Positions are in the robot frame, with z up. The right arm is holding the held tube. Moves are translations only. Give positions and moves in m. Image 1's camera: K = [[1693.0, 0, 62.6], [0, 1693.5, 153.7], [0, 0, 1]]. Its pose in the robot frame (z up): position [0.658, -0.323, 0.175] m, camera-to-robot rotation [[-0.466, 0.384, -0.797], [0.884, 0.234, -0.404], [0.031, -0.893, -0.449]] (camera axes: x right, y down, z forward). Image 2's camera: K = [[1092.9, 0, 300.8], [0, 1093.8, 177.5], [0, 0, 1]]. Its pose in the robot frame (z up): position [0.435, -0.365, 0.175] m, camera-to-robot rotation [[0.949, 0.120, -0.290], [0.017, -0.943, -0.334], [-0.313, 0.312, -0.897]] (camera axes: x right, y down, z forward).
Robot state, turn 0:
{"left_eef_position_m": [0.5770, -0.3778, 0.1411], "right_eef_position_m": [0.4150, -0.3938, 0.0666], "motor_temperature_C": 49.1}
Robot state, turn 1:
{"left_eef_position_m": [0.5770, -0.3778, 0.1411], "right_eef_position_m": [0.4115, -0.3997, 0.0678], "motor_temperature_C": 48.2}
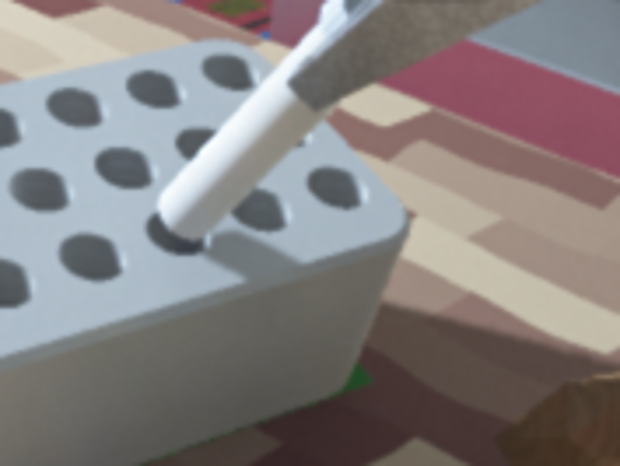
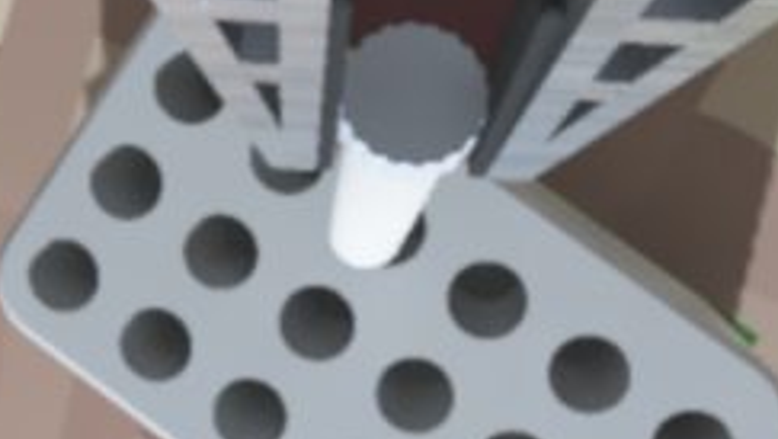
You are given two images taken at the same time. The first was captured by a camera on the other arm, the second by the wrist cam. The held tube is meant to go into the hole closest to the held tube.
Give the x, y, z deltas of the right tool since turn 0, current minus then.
[-0.0035, -0.0059, 0.0012]

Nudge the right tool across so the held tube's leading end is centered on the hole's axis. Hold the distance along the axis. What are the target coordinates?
[0.4146, -0.3991, 0.0672]
